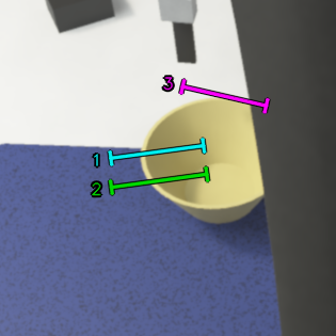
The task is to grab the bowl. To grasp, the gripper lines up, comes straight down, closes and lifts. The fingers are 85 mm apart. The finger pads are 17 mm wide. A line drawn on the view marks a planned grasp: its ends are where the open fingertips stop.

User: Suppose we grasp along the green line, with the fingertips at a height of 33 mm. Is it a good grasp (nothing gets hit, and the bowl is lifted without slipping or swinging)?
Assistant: No
